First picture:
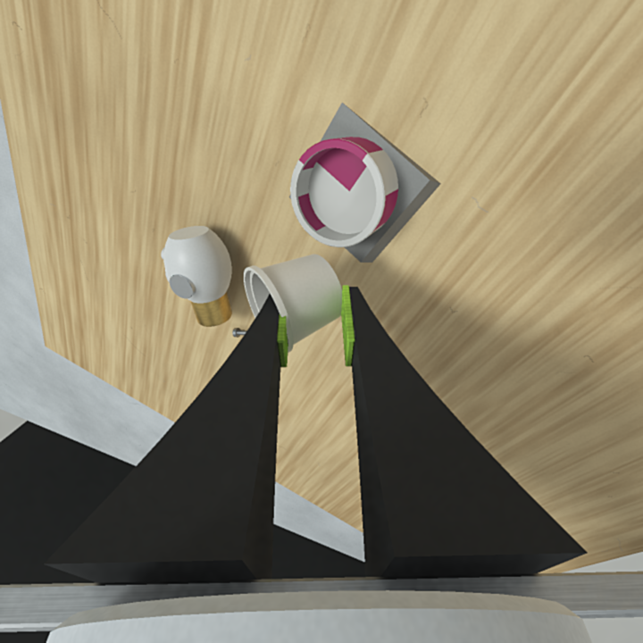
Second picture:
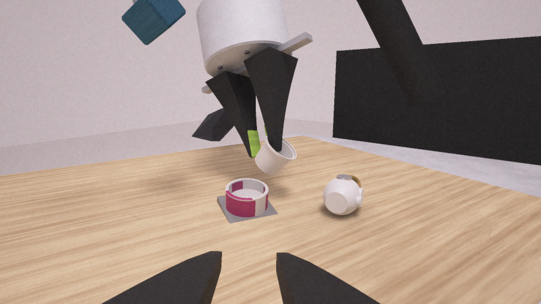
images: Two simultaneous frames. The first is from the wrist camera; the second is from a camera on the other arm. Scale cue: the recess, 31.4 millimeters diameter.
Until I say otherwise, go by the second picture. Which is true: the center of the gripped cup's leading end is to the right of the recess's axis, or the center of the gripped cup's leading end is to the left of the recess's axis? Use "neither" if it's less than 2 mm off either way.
Right
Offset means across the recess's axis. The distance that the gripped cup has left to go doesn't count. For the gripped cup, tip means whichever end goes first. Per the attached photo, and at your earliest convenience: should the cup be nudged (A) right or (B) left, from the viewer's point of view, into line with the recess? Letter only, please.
B
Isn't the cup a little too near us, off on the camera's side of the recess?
No
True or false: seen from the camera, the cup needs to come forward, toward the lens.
True
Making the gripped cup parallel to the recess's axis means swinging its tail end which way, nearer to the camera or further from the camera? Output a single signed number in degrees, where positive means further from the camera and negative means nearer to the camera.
11
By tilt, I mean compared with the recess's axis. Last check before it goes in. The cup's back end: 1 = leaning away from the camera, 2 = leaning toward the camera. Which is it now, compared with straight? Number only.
2
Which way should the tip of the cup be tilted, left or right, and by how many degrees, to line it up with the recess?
Right, 30 degrees
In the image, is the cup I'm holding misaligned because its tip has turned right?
No
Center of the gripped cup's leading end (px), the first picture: [323, 287]
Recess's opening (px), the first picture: [334, 196]
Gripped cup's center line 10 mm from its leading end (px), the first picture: [301, 296]
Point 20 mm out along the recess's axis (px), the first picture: [307, 208]
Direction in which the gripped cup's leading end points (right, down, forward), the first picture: [0.83, -0.39, 0.39]
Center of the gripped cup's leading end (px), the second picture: [266, 165]
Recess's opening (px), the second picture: [247, 188]
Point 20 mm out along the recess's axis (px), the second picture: [247, 167]
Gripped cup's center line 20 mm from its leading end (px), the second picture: [278, 149]
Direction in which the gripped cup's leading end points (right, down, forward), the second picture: [-0.55, 0.70, 0.46]
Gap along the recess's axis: 1.0 cm
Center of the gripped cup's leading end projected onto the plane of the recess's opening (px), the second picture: [266, 174]
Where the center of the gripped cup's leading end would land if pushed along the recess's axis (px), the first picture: [335, 277]
